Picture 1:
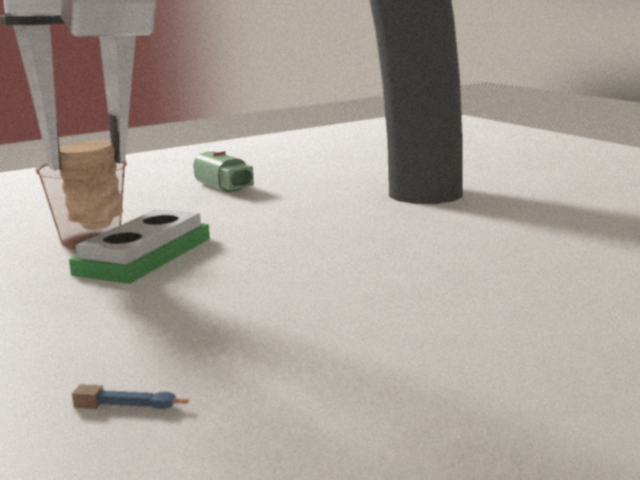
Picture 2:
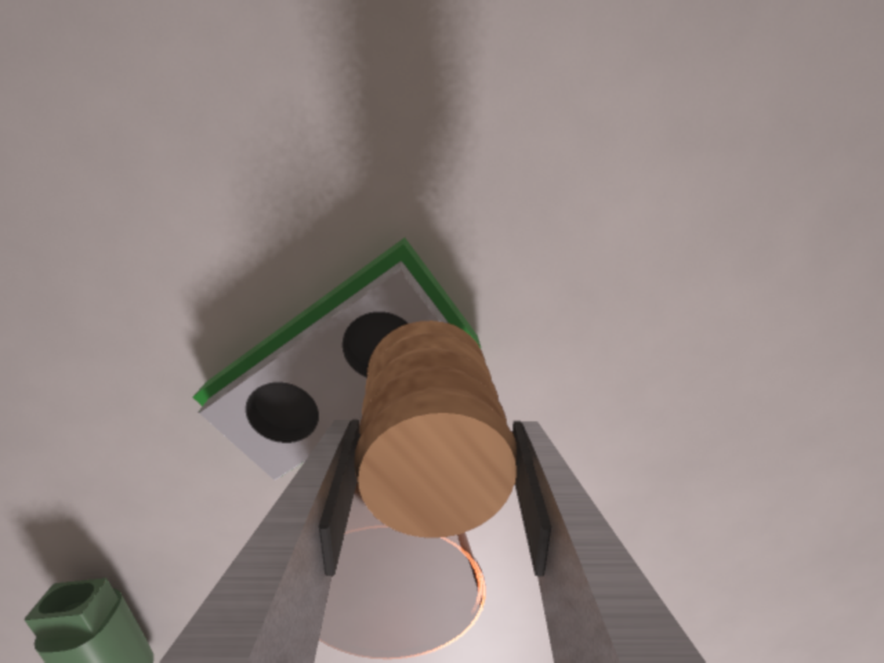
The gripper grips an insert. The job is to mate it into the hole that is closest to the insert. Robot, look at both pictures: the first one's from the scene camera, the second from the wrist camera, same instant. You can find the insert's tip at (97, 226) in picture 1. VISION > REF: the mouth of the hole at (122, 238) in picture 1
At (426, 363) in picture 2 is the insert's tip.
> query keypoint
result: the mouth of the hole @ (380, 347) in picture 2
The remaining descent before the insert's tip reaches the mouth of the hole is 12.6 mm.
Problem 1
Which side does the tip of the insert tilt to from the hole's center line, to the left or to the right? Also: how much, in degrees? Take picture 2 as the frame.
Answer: 2.2° left
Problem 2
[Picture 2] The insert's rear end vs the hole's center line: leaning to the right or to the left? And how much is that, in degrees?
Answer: 2.2° right
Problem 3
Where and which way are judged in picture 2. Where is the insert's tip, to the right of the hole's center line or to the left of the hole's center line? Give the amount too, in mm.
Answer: 17.7 mm right
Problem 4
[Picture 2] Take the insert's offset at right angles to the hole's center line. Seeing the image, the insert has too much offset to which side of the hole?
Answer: The right
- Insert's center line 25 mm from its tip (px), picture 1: (92, 193)
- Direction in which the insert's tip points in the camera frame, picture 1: [0.07, 0.94, 0.33]
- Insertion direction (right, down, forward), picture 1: [0.03, 0.95, 0.31]
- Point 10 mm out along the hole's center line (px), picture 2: (378, 358)
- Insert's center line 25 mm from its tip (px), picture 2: (430, 400)
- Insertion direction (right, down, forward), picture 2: [-0.04, -0.40, 0.92]
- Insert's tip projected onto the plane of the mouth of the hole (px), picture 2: (426, 348)
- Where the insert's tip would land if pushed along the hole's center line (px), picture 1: (99, 242)
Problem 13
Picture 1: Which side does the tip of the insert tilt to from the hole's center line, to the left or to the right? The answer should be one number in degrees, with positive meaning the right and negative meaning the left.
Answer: 2.1
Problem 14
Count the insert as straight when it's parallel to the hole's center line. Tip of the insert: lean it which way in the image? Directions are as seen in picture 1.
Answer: Left
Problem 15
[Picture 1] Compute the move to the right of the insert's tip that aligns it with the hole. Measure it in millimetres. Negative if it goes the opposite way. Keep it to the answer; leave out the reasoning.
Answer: 17.3
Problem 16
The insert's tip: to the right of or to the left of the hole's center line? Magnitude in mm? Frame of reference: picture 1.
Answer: 17.3 mm left
